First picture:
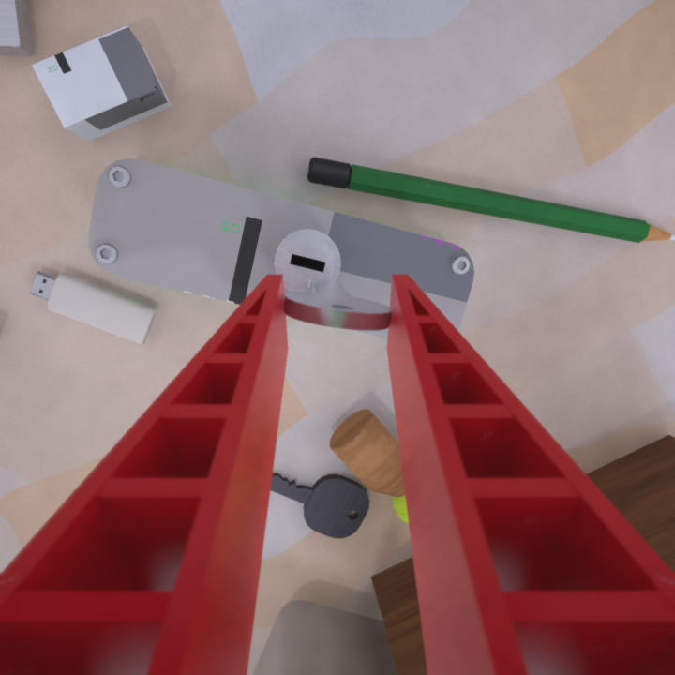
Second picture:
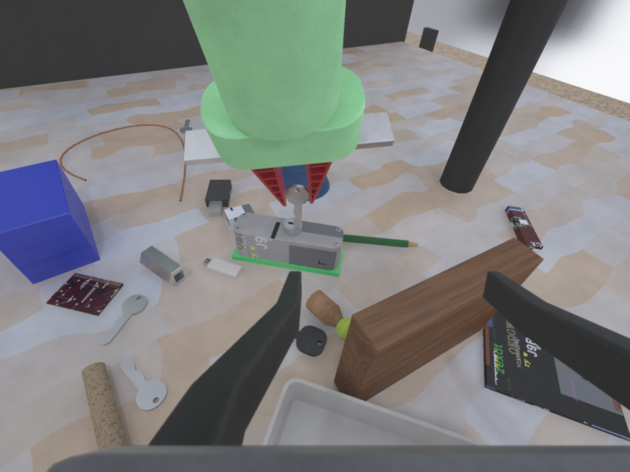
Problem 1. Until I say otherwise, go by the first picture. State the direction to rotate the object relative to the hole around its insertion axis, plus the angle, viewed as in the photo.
clockwise, 6°

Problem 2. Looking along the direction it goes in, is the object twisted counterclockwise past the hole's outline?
Yes.

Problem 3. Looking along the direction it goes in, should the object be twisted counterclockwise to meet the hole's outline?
No.

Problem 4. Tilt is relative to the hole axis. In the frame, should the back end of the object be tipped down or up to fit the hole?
up

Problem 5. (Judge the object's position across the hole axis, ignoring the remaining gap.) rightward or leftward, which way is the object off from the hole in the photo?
rightward

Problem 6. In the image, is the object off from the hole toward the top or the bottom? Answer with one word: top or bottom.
bottom

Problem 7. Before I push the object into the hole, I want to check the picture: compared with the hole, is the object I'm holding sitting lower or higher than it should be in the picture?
lower

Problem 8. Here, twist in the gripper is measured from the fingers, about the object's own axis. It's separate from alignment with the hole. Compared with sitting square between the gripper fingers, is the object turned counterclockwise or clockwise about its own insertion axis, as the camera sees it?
Clockwise
